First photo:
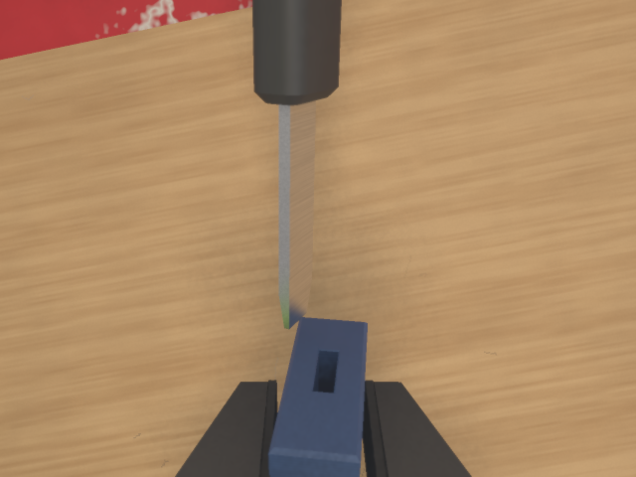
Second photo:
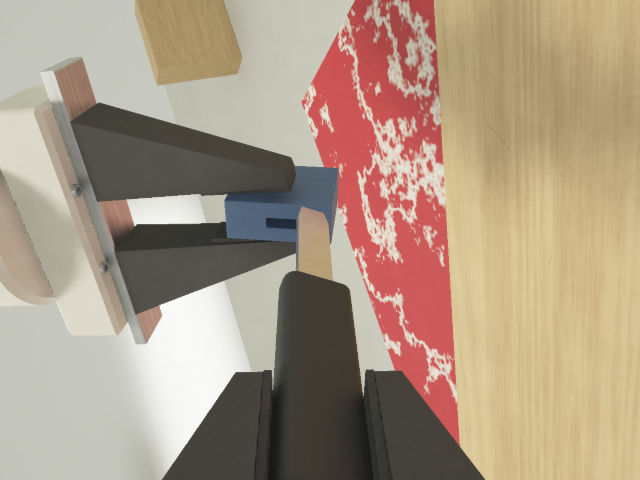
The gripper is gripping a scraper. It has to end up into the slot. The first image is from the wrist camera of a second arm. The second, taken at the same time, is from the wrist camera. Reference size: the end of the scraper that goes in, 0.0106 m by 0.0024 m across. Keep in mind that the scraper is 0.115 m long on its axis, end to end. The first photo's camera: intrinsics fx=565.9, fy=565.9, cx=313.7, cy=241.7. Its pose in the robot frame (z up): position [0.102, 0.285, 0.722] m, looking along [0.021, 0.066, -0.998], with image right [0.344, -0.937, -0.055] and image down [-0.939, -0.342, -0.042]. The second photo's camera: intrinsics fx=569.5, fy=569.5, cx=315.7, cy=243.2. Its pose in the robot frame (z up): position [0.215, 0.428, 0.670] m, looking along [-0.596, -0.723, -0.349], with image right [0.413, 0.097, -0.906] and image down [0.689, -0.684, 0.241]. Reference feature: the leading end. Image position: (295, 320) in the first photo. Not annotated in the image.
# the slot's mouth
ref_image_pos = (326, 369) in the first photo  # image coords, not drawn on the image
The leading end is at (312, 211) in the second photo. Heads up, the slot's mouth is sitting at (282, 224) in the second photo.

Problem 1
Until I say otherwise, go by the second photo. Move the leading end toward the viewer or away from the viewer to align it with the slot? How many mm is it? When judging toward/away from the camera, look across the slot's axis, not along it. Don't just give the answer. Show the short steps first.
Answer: The second photo: leading end at (312, 211), slot at (282, 224)
The first photo: leading end at (295, 320), slot at (326, 369)
Let g be the gap along the axis, d the offset away from the second photo's camera, and s the offset to the right in the second photo
s ≈ 8.9 mm
In the second photo it looks -7.4 mm out along the axis: 0.51 g + 0.86 d - 0.04 s = -7.4
In the first photo it looks 10.2 mm out along the axis: 0.75 g - 0.2 d + 0.63 s = 10.2
Solving: g = 3.4 mm, d = -10.2 mm
Answer: Away, 10.2 mm
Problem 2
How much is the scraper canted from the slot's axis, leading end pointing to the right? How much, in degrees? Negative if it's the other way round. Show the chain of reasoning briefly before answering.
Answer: Leading end at (312, 211)
50 mm back along its center line: (314, 295)
If it were straight, that would be at (292, 295)
The difference has a component of 21.3 px to the right
At about 3.62 px/mm, that's 21.3 / 3.62 = 5.9 mm
Its rear end leans asin(5.9 / 50) = 7° that way, so its leading end points to the left
Answer: -7
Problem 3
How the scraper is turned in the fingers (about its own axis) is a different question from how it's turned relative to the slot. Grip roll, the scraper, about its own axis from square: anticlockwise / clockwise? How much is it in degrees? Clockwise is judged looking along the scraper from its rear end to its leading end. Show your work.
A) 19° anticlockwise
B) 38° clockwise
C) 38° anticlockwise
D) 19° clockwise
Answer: Across its leading end, its midline runs from (301, 207) to (323, 214)
Square in the fingers, that would run from (300, 211) to (323, 211)
So it's rolled about 19° clockwise
Answer: D
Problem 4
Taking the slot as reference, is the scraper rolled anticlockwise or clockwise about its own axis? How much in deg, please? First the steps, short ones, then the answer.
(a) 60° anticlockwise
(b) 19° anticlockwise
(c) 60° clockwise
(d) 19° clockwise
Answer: Across its leading end, its midline runs from (301, 207) to (323, 214)
Matched to the slot, that would run from (300, 211) to (323, 211)
So it's rolled about 19° clockwise
Answer: d
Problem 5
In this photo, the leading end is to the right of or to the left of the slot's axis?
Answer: Right
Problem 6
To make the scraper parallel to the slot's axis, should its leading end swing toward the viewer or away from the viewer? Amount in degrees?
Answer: Toward, 2°
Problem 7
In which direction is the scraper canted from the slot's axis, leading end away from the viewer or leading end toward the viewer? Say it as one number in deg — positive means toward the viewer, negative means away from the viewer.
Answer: -2
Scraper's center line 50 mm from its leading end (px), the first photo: (298, 81)
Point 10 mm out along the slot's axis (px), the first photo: (327, 329)
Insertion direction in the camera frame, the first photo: [-0.01, 0.88, 0.48]
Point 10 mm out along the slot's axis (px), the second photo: (278, 237)
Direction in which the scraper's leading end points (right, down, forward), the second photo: [-0.02, -0.51, 0.86]
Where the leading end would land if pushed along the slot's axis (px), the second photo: (313, 206)
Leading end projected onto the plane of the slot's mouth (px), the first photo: (295, 332)
